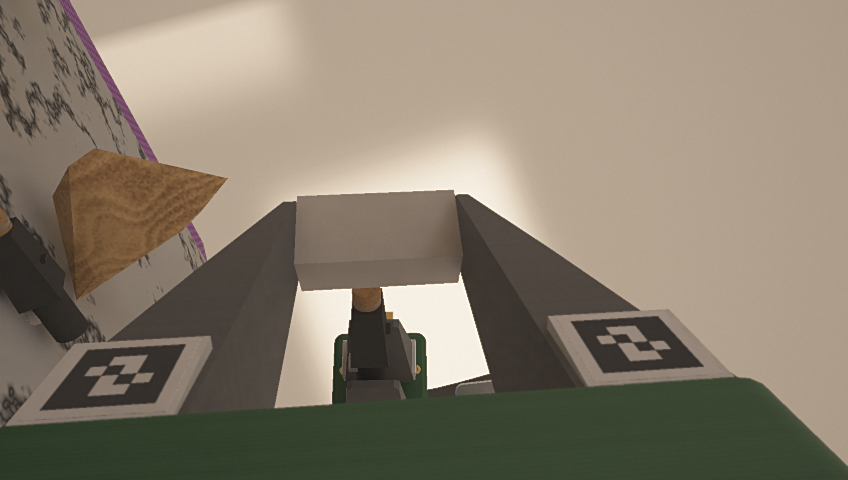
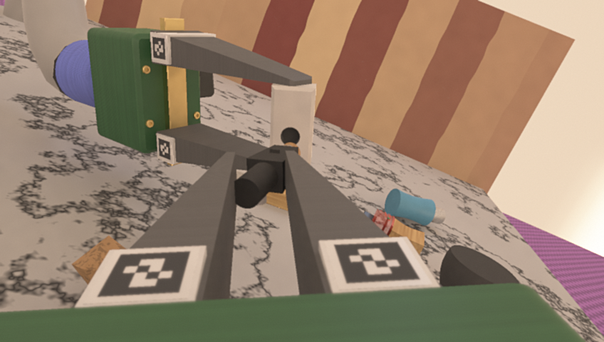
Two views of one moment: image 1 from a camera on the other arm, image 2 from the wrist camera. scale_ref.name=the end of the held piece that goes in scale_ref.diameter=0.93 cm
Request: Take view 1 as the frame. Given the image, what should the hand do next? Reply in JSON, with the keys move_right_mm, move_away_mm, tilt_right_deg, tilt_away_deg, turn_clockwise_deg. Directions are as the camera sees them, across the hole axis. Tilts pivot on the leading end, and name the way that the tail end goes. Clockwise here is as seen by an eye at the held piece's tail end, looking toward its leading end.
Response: {"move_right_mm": 1.3, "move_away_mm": -2.3, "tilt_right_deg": 1, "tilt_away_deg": 13, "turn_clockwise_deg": 0}
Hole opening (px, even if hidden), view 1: (367, 258)
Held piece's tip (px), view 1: (365, 287)
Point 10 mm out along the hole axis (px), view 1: (369, 275)
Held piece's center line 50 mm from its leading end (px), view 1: (371, 377)
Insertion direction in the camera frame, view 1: [0.04, -0.55, -0.84]
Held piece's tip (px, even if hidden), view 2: (291, 152)
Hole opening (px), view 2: (290, 136)
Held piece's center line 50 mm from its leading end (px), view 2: (246, 191)
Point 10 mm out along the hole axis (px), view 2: (288, 142)
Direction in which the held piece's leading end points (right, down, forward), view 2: [0.29, -0.32, 0.90]
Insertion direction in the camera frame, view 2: [0.06, -0.34, 0.94]
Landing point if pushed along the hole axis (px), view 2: (294, 139)
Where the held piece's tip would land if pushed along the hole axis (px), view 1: (362, 252)
